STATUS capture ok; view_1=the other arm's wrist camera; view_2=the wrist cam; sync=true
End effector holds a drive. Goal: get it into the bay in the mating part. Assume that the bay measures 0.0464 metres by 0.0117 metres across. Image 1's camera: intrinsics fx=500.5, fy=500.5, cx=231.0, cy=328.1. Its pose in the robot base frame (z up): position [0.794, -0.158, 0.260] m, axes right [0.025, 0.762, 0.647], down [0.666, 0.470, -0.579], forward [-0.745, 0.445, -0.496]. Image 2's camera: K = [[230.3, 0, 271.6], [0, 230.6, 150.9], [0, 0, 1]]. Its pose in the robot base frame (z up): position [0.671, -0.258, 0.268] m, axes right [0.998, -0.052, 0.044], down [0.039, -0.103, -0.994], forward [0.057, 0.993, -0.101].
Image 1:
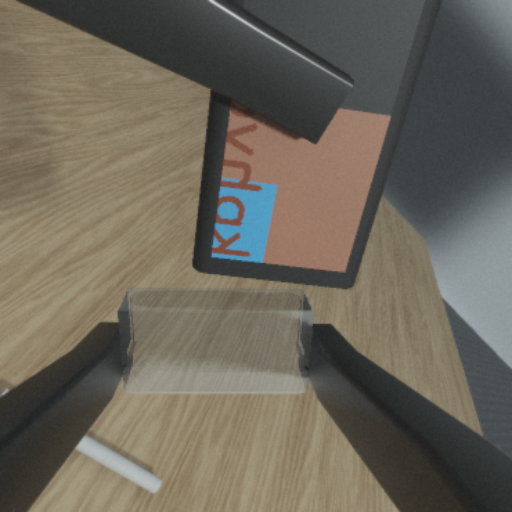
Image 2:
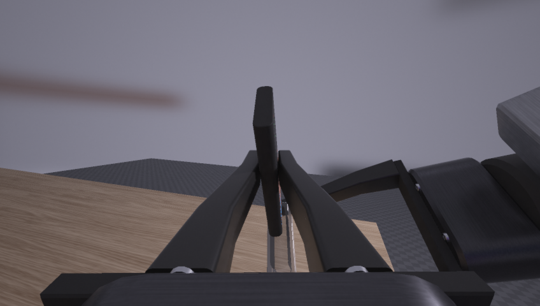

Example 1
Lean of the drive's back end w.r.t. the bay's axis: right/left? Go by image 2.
right
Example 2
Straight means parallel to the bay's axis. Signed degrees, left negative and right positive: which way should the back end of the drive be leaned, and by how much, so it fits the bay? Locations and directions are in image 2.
-9°
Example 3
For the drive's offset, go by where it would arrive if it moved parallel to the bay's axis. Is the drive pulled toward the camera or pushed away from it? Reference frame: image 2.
pushed
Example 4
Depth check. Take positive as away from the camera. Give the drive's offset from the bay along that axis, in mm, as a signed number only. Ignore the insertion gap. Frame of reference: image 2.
+15
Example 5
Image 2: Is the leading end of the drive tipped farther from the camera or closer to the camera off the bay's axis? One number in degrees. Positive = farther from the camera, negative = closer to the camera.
-4
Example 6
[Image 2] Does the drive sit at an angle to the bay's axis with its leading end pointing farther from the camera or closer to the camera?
closer
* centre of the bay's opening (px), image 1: (216, 298)
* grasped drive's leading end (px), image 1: (273, 273)
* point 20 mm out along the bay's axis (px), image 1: (216, 226)
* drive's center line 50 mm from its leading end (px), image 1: (316, 65)
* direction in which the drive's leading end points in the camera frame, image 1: [-0.14, 0.83, 0.55]
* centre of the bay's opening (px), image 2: (278, 234)
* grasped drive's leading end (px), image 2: (275, 209)
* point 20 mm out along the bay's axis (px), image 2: (272, 220)
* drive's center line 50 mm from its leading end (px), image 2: (269, 156)
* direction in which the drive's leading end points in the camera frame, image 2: [0.08, 0.79, 0.61]
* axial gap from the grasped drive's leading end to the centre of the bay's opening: 7 mm
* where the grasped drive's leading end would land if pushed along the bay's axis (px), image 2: (277, 214)
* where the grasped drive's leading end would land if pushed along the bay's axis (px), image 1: (272, 298)
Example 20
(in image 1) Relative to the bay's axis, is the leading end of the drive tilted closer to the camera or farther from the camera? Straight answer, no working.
farther
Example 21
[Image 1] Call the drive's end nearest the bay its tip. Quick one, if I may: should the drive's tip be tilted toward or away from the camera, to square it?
Toward
